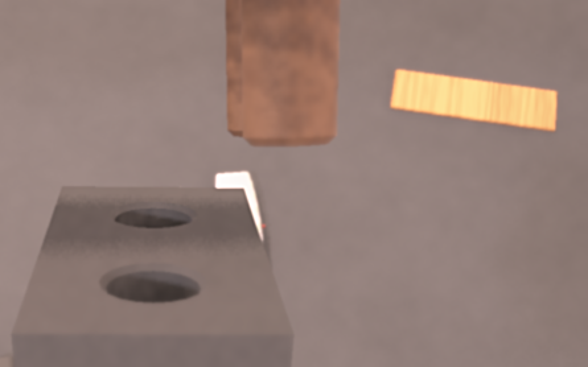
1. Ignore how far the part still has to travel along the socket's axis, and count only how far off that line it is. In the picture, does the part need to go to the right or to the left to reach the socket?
It needs to go to the left.

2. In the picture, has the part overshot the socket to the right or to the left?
It has overshot to the right.

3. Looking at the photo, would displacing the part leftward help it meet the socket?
Yes

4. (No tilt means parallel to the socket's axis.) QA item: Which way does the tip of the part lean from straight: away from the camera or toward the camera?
The tip leans 10° toward the camera.

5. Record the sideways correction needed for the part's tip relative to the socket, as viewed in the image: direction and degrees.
Left, 3°

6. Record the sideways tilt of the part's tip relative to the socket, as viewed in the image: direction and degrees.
Right, 3°

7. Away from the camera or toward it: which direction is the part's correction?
Away from the camera.

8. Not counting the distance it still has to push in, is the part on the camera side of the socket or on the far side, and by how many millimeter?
On the camera side, 2.5 mm.

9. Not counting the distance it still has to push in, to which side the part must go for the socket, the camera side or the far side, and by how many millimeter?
To the far side, 2.5 mm.
